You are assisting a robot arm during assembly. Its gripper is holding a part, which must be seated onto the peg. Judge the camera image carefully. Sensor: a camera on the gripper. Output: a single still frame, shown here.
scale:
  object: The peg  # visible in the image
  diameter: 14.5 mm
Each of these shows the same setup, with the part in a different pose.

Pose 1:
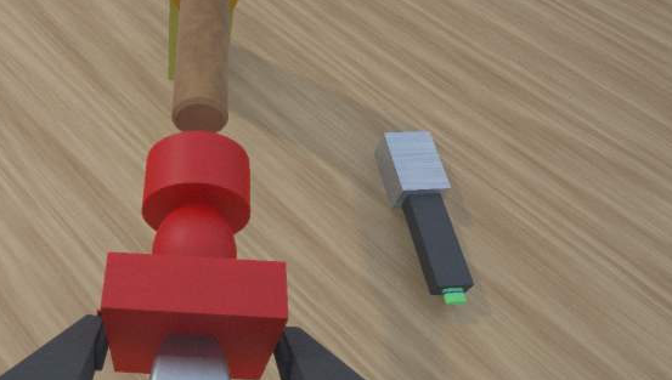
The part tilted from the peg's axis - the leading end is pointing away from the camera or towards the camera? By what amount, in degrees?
0.0°

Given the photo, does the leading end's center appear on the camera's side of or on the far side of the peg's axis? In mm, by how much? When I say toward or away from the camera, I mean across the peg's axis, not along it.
0.0 mm

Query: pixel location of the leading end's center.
[197, 164]

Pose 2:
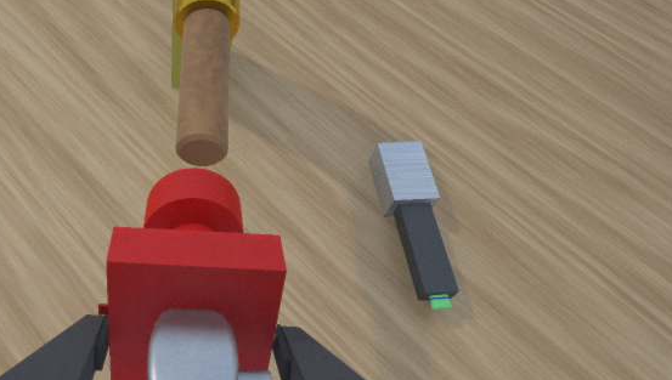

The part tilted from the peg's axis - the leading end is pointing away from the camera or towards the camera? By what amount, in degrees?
away, 25.7°

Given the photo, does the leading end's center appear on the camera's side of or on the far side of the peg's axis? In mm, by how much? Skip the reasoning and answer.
far side, 2.0 mm

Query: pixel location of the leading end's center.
[193, 208]

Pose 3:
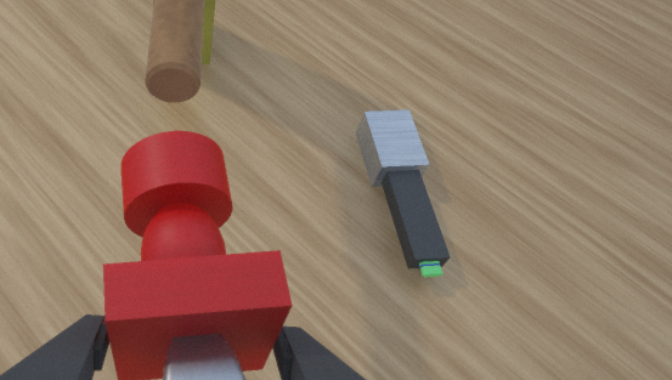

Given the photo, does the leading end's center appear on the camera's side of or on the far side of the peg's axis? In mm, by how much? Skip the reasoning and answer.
far side, 1.7 mm

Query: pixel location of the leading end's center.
[172, 164]

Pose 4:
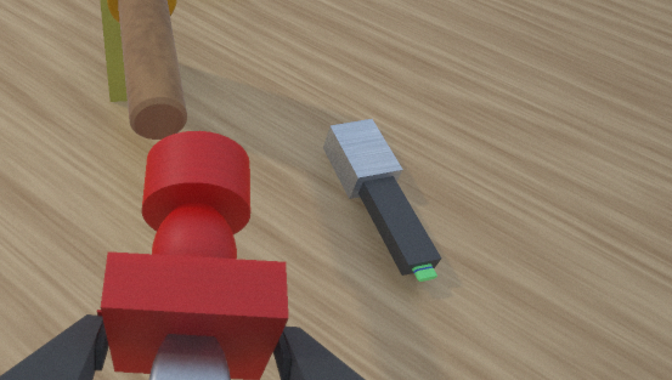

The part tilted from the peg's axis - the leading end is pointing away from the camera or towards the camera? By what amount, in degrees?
towards, 2.3°

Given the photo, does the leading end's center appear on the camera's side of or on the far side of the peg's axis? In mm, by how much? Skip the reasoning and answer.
far side, 4.3 mm

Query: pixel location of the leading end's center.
[197, 164]

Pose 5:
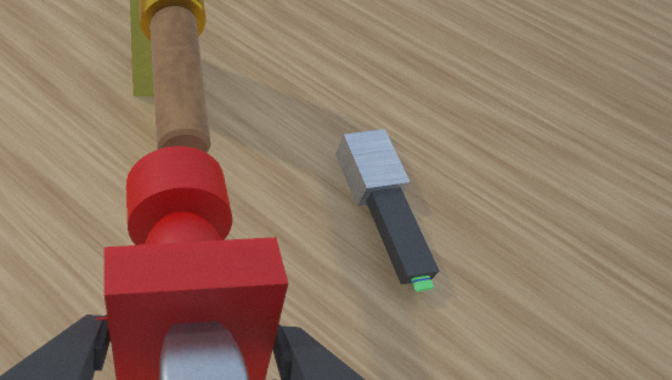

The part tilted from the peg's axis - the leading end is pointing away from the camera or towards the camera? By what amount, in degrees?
away, 11.4°

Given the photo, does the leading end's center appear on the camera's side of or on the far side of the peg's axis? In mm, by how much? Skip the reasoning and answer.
camera's side, 3.0 mm

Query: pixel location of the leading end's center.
[175, 183]

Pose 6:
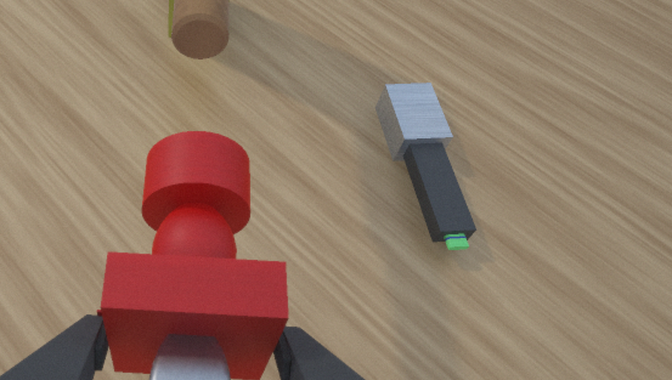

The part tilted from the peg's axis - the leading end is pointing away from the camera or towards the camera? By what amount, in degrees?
0.0°

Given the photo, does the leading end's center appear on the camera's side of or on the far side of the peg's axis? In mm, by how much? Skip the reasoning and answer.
far side, 12.0 mm

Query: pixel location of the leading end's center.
[197, 164]
